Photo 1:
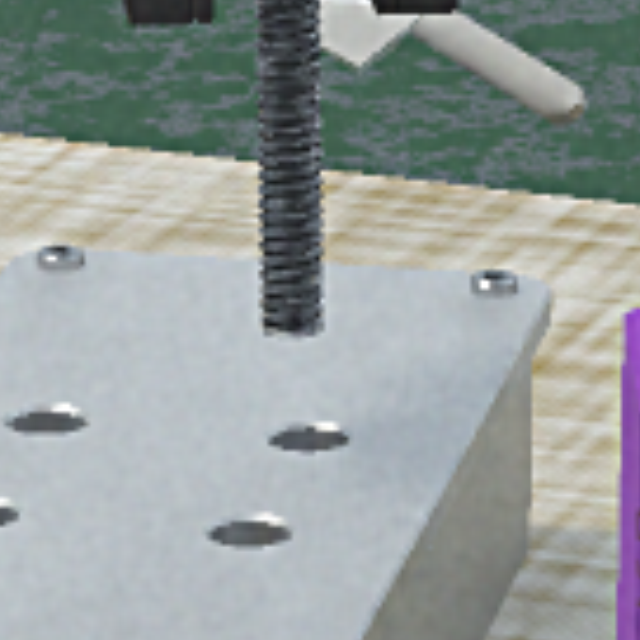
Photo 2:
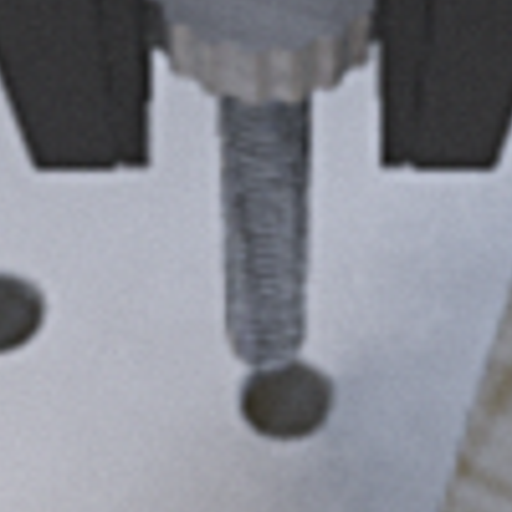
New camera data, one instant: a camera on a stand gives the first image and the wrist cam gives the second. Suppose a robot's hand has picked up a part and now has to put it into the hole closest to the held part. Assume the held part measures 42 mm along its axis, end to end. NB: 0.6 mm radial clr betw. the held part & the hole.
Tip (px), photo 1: (291, 330)
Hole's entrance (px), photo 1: (308, 436)
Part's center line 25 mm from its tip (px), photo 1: (288, 46)
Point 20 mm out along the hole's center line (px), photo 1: (308, 217)
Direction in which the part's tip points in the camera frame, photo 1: [0.03, 0.91, 0.42]
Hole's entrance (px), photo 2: (285, 396)
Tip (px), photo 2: (266, 338)
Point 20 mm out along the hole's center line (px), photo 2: (287, 269)
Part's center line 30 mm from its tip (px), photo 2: (265, 88)
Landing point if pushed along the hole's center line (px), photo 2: (266, 397)
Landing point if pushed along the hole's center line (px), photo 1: (292, 437)
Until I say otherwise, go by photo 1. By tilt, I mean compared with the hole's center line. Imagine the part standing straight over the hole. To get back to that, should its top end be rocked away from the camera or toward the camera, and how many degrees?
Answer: Toward the camera, 3 degrees.
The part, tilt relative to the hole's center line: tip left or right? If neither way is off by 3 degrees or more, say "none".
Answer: none
